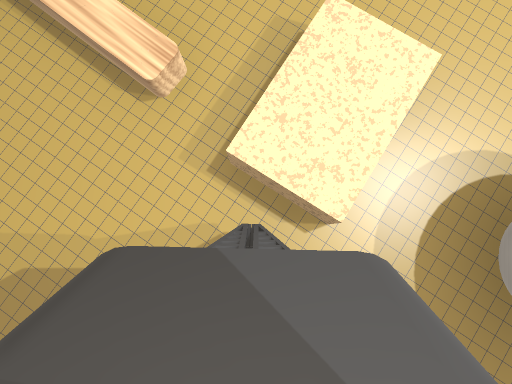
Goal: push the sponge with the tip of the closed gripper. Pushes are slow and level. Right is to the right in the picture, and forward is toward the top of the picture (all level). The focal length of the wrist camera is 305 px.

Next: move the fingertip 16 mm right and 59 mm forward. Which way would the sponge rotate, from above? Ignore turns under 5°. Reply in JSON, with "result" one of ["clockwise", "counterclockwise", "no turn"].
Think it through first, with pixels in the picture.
The push goes from [251, 238] to [280, 126].
In the picture, it goes mostly up.
The center of mass is at [329, 112]. Projected to the push's height, it's at [332, 107].
The push's line passes left of the center of mass.
Pushing up, left of the center of mass, turns it clockwise.
Answer: {"result": "clockwise"}
